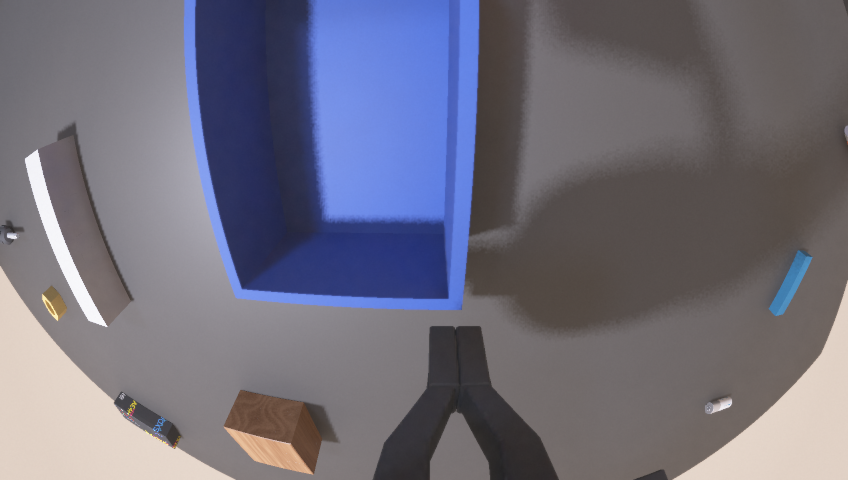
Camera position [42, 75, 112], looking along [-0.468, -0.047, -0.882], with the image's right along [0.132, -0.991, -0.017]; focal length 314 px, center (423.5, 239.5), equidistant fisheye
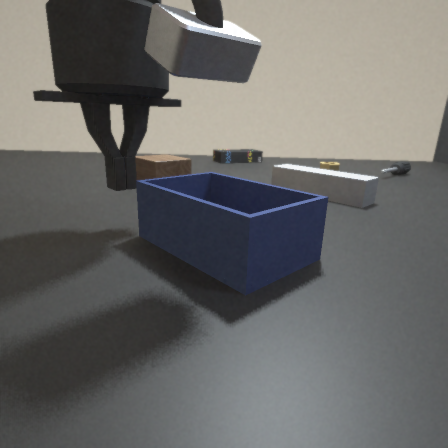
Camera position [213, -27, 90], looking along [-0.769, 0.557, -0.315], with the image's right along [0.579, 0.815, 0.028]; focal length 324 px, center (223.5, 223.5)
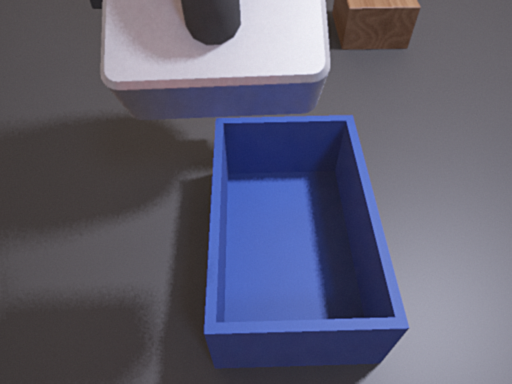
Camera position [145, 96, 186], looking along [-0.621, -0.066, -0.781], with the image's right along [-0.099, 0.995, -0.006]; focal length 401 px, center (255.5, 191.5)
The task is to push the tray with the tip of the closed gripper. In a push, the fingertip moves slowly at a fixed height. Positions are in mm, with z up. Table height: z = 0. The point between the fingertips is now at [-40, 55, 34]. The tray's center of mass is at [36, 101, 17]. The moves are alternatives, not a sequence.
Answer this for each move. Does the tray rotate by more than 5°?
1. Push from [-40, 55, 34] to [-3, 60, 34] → Yes
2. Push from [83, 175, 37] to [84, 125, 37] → Yes
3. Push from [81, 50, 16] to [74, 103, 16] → Yes
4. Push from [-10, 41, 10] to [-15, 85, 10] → Yes
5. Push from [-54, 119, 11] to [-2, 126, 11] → Yes
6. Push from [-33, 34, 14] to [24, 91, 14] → Yes
